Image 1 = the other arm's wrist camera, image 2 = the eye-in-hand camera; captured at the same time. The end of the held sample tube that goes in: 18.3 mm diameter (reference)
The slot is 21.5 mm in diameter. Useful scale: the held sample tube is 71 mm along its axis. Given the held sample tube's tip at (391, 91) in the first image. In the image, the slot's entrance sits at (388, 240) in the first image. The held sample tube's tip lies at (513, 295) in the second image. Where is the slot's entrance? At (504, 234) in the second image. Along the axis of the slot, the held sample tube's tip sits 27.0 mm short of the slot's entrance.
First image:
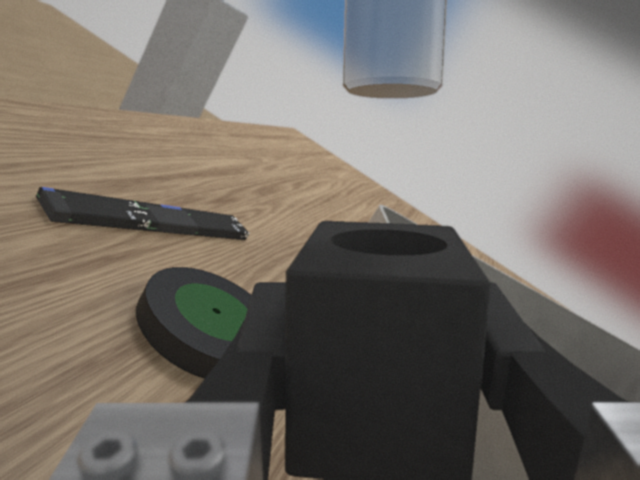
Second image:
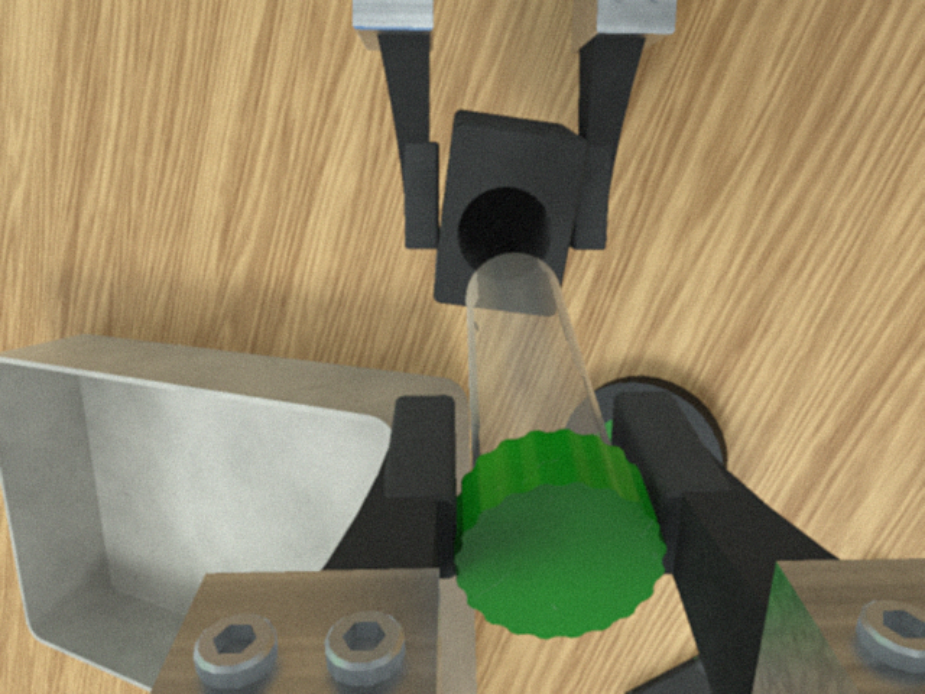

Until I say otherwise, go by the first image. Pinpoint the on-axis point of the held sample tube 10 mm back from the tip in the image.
(393, 35)
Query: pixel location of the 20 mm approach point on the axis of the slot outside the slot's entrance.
(393, 130)
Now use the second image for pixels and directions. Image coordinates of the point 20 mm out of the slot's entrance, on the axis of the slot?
(511, 258)
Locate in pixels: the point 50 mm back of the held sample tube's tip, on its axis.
(539, 448)
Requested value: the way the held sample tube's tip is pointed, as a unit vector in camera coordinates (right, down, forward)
[-0.01, -0.46, 0.89]
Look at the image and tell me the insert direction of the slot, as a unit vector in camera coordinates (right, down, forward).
[-0.02, -0.37, 0.93]
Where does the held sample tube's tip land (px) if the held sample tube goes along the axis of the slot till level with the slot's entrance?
(503, 257)
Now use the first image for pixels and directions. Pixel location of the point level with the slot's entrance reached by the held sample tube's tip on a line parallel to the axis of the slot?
(385, 234)
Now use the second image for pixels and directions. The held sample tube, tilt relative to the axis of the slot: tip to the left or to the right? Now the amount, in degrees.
Right, 1.9 degrees
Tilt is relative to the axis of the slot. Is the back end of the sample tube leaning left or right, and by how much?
Left, 1.9°
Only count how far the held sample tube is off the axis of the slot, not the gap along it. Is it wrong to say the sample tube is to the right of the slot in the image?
Yes
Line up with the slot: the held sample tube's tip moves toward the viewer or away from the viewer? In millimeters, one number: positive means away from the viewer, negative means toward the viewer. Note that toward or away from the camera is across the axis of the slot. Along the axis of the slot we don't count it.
-5
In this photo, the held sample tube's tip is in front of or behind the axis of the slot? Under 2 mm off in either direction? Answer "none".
Behind
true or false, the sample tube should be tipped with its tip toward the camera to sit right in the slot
false
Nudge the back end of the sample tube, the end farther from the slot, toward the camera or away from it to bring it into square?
Toward the camera
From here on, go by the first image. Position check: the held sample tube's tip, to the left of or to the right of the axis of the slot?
Left
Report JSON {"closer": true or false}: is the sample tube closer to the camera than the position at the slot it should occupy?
{"closer": false}
